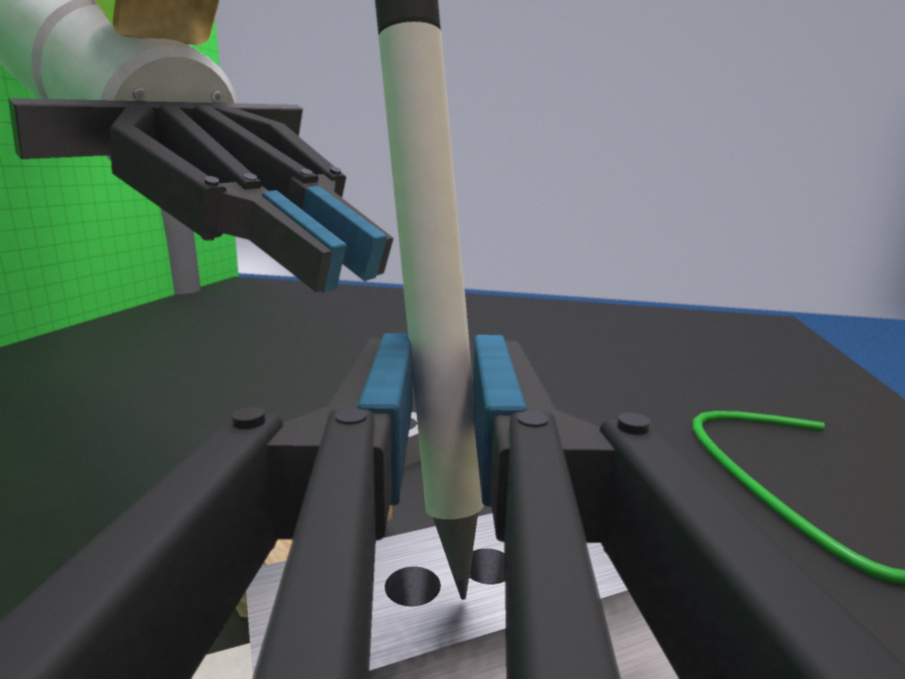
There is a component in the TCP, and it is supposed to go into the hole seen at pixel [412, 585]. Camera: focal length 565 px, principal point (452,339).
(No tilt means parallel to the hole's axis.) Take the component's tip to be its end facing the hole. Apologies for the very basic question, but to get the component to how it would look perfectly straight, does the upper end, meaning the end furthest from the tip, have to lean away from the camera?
No

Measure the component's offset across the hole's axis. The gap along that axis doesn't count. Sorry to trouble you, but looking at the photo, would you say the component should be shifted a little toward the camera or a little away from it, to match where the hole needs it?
away

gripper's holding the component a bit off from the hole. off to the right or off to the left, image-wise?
to the right

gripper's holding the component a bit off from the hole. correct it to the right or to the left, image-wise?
to the left

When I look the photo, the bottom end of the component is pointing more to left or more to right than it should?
right
